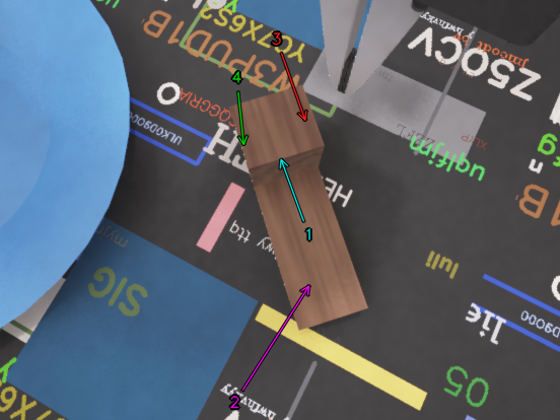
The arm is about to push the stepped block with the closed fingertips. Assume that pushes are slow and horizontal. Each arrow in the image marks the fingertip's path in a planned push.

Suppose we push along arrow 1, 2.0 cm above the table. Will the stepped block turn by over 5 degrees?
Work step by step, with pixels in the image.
The push goes from (303, 221) to (281, 159).
In the image, it goes mostly up.
The center of mass is at (290, 188).
The push's line passes through the center of mass.
Pushing up, through the center of mass, slides it with almost no turn.
Answer: No.
